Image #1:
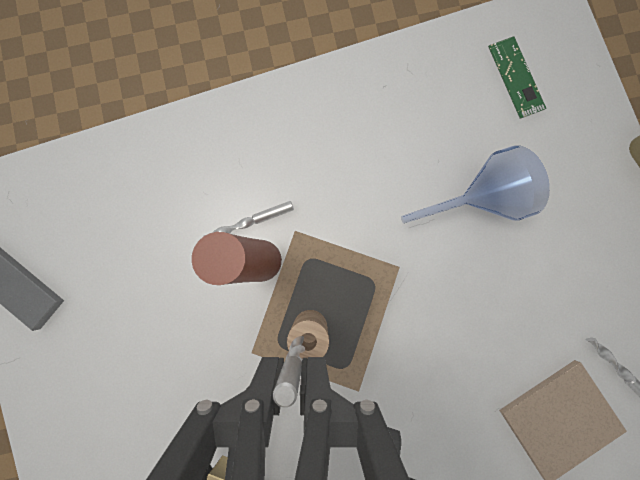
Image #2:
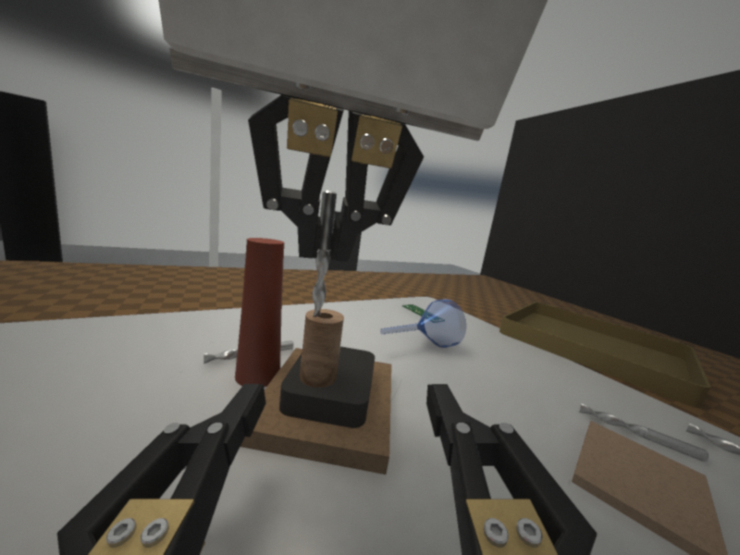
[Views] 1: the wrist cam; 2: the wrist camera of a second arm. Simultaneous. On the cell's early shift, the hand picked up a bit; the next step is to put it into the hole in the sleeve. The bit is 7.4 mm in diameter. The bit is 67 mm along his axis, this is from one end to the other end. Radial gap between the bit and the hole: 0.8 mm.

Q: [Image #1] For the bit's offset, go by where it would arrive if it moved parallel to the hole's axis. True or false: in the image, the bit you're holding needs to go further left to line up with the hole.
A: False

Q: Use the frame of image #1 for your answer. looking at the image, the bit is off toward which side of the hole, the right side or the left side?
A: the left side
